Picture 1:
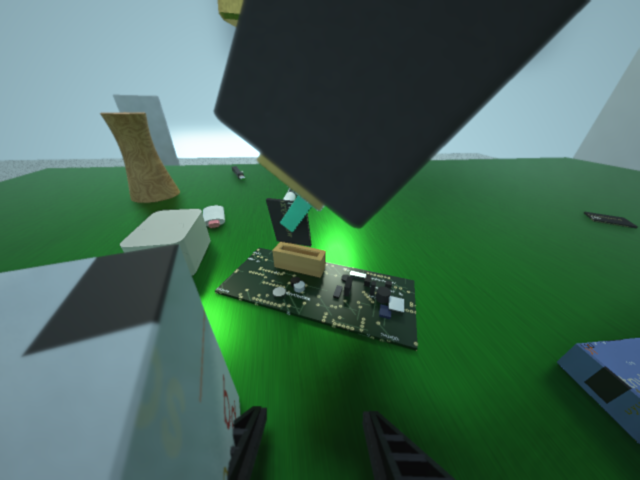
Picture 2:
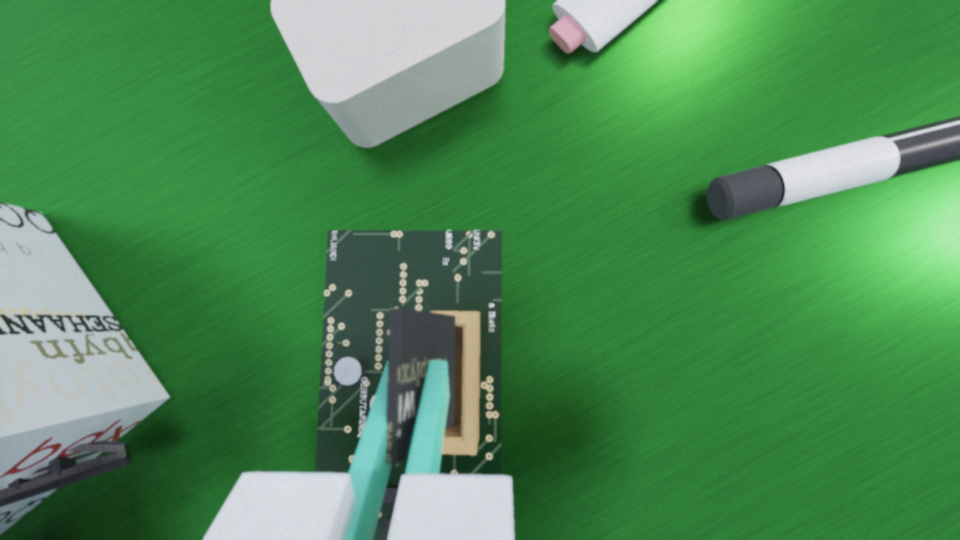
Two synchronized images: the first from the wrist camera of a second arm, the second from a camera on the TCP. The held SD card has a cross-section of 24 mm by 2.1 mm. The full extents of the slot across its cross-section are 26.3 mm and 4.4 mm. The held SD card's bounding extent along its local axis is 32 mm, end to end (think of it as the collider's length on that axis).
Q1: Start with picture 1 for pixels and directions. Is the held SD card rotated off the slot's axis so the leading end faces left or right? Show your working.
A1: Leading end at (294,243)
30 mm back along its center line: (286,203)
If it were straight, that would be at (291,199)
The difference has a component of 5.5 px left
At about 1.77 px/mm, that's 5.5 / 1.77 = 3.1 mm
Its back end leans asin(3.1 / 30) = 6° that way, so its leading end points right
=> Right
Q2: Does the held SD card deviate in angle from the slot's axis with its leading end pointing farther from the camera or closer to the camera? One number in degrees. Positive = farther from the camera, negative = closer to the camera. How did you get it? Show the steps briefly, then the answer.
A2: If it were straight, the held SD card would be seen about 58° from end-on
It's seen about 49° from end-on
Its back end leans 58 - 49 = 9° closer to the camera, so its leading end points farther from the camera
=> 9
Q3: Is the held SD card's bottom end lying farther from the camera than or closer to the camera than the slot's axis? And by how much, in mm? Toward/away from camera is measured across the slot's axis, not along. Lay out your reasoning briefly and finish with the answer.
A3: Leading end at (294,243), slot at (299,250)
Gap along the axis ≈ 5.0 mm
Pushed straight in, it lands at (294,249)
Its miss has a component of 1.2 px farther from the camera
Scale that way ≈ 0.85 px/mm
Offset = 1.2 / 0.85 = 1.4 mm
=> Farther, 1.4 mm
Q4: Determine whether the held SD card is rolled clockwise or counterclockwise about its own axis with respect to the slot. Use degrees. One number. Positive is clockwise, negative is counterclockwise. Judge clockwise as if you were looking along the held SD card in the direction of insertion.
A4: -1
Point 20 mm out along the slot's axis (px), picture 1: (298,223)
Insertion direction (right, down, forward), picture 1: [-0.02, 0.84, 0.54]
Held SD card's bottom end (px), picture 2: (450,368)
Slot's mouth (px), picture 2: (452,381)
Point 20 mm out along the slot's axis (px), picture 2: (442,395)
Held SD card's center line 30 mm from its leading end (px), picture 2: (397,382)
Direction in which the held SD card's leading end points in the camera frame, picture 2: [0.22, 0.14, 0.96]
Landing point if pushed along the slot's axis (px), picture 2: (452,366)
